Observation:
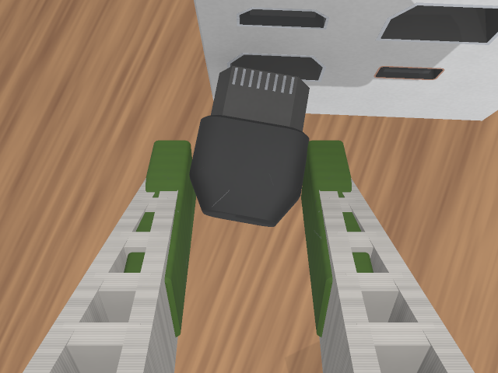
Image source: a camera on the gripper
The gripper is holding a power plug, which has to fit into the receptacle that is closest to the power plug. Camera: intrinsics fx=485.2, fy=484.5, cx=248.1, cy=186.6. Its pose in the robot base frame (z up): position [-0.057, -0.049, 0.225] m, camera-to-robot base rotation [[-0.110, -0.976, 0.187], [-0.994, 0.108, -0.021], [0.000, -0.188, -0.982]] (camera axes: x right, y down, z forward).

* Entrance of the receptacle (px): (276, 67)
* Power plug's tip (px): (264, 81)
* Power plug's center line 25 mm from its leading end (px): (242, 200)
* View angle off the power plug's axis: 66 degrees
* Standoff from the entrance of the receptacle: 4.1 mm
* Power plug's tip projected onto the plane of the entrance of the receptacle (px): (265, 62)
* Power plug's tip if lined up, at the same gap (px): (275, 86)
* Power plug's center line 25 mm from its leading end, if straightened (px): (259, 202)
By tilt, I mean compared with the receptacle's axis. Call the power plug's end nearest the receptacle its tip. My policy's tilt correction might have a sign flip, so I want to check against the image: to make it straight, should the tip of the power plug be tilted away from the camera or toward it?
The tip should be tilted toward the camera.
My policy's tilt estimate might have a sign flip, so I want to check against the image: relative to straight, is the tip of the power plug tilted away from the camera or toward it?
The tip is tilted away from the camera.
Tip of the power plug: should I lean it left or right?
Left.
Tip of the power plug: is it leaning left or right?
Right.
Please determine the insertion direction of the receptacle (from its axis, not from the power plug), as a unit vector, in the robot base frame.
[0.99, -0.15, 0.00]
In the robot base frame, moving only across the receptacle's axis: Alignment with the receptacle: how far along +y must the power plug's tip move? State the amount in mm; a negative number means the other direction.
-2.3
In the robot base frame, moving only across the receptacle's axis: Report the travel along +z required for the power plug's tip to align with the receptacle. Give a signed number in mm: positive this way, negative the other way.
-2.2
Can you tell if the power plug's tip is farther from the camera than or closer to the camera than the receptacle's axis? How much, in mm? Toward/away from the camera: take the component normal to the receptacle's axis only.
Closer, 2.3 mm
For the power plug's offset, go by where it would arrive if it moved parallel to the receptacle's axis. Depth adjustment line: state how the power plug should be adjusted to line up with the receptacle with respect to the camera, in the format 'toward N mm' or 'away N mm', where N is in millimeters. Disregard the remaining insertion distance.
away 2.3 mm
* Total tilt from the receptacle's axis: 8 degrees
